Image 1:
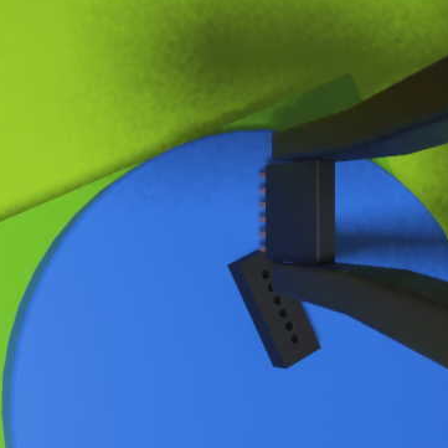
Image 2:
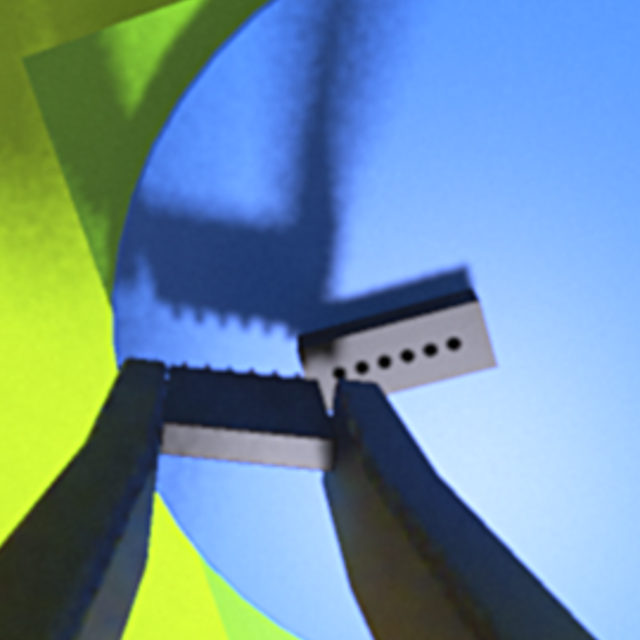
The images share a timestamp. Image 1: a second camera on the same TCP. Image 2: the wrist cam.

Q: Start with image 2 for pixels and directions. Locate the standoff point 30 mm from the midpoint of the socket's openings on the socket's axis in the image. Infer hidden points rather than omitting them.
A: (412, 439)
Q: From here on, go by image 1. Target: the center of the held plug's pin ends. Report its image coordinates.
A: (260, 212)
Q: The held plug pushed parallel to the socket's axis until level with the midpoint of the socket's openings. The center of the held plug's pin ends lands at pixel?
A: (259, 212)
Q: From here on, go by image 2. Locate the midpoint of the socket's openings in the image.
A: (396, 359)
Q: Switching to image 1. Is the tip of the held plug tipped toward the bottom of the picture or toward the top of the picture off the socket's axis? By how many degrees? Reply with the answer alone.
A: 6 degrees up
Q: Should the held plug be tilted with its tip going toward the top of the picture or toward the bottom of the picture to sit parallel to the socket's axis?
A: Down
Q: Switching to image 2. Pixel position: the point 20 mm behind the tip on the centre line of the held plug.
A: (245, 417)
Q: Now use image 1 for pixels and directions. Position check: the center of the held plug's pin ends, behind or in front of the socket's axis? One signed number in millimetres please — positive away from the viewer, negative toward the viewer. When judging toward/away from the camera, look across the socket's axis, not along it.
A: -3.0
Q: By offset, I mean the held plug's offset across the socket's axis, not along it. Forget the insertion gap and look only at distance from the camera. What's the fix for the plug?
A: Move it away from the camera.
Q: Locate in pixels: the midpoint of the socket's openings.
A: (280, 306)
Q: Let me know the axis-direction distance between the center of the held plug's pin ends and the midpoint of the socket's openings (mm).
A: 1.1
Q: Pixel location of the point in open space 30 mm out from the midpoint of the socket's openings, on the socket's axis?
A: (341, 307)
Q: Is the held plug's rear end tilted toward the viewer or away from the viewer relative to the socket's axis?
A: Away
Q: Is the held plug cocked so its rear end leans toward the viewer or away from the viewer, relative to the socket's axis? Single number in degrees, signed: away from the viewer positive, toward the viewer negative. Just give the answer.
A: 2
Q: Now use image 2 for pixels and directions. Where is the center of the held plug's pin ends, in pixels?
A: (240, 370)
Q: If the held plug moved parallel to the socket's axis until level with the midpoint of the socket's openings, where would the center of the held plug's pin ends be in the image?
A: (241, 368)
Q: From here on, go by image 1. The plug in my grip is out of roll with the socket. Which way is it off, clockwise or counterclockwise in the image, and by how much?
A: Clockwise, by 24°.
